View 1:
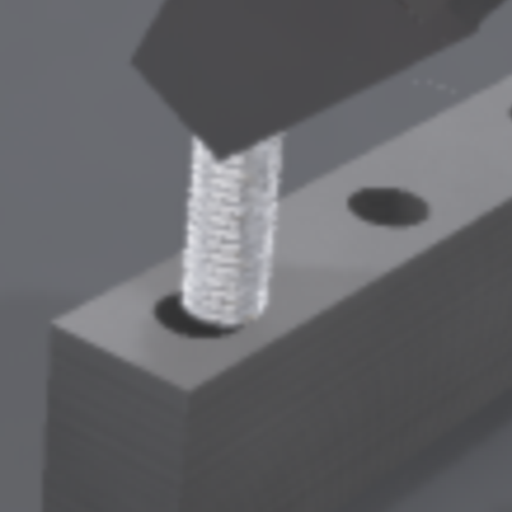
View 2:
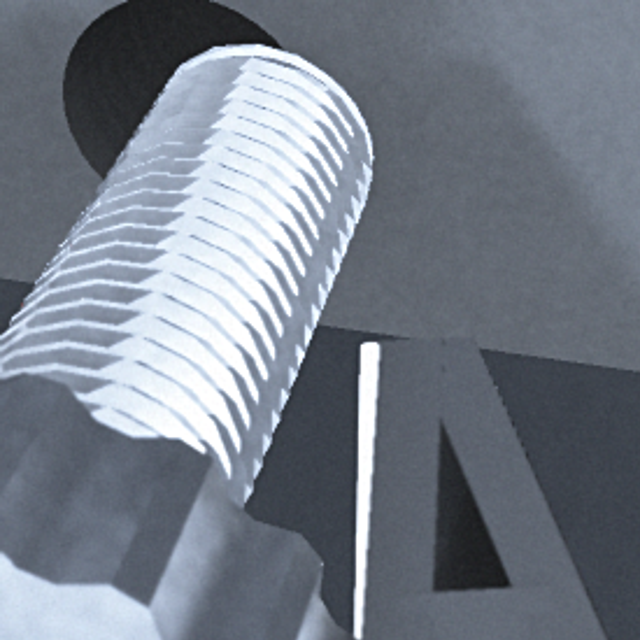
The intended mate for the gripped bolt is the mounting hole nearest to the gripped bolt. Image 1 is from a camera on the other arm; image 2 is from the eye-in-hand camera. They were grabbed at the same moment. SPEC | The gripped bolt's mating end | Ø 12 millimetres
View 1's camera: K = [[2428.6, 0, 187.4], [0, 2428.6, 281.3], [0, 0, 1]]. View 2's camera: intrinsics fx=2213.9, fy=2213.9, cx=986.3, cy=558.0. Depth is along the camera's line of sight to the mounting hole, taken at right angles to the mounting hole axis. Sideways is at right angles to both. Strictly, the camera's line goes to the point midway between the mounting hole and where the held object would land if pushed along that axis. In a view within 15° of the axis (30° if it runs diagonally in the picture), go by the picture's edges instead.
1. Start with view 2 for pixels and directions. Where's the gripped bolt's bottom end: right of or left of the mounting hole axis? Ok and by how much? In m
Right, 0.004 m
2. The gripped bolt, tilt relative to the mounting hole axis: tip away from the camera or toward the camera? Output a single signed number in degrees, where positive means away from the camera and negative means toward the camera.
0.0
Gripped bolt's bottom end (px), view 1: x=223, y=306
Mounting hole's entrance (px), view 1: x=199, y=314
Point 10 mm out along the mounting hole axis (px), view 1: x=204, y=252
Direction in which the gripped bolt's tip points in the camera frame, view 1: [-0.07, 0.86, 0.50]
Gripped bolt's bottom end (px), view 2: x=266, y=145
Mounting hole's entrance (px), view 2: x=189, y=112
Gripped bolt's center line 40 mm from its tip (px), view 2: x=60, y=541
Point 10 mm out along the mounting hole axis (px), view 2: x=143, y=187
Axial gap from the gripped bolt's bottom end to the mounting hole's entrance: 0.000 m
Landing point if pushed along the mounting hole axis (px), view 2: x=266, y=144
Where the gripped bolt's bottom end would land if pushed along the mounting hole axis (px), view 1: x=223, y=307
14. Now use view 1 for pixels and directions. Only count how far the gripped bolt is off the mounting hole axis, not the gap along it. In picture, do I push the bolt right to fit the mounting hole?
No
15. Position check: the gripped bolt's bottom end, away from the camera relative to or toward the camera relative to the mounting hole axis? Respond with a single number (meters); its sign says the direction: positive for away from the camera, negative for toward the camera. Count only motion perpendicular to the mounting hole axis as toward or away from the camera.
0.003
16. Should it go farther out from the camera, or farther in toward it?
Farther in toward the camera, 3 mm.
